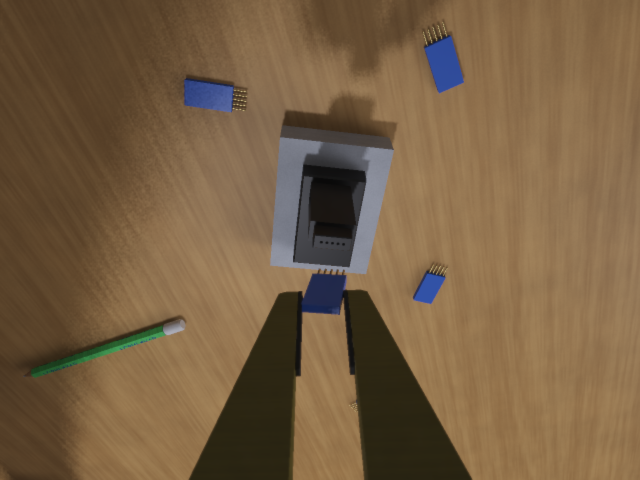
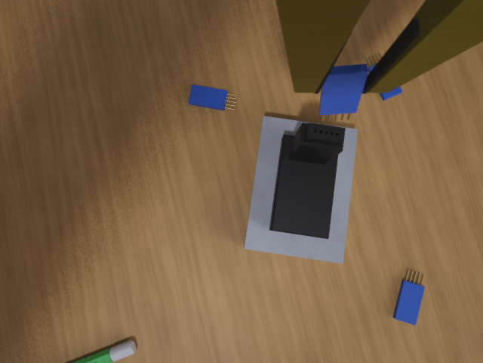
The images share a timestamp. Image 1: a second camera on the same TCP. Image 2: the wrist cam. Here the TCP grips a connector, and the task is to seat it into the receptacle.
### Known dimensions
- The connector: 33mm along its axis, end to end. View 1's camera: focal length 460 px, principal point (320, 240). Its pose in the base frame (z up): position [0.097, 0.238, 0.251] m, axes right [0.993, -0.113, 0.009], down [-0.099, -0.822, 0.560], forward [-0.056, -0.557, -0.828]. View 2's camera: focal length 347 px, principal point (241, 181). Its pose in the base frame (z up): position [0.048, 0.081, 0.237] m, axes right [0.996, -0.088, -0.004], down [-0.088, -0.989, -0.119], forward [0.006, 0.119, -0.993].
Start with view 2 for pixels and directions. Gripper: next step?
Swing the connector's back end 9° right and 12° down in the image, pivoting on its tip. Turn it 8° clockwise, as seen from its back end. Move the connector 0.9 mm right. Then guide it straight in.

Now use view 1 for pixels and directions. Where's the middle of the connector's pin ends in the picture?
(331, 270)

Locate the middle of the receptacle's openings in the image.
(332, 243)

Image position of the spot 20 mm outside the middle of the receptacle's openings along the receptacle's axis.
(333, 270)

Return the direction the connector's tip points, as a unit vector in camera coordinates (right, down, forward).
[0.15, -0.37, 0.92]

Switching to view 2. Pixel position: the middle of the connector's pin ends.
(335, 119)

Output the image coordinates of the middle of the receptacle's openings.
(326, 132)

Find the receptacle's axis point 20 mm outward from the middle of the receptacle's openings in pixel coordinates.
(337, 119)

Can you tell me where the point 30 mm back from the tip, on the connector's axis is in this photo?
(344, 74)

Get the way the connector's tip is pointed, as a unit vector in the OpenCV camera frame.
[0.15, 0.33, 0.93]

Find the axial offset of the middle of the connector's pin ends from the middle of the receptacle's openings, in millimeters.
19.8 mm

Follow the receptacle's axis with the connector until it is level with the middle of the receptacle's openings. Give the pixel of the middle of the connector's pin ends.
(324, 132)

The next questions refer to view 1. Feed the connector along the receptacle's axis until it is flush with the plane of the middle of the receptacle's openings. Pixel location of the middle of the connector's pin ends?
(330, 243)

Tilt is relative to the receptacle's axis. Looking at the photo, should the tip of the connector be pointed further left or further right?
It should be pointed further left.

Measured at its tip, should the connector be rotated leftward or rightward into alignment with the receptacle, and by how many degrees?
Leftward, 8°
